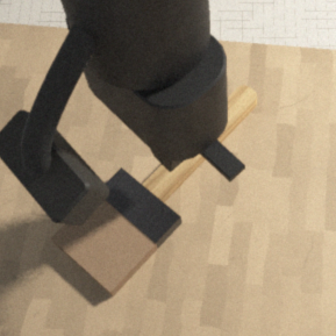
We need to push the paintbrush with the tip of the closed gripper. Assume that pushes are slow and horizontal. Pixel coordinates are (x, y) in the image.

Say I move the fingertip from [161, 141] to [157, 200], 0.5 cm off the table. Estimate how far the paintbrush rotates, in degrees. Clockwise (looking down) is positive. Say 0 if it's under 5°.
14
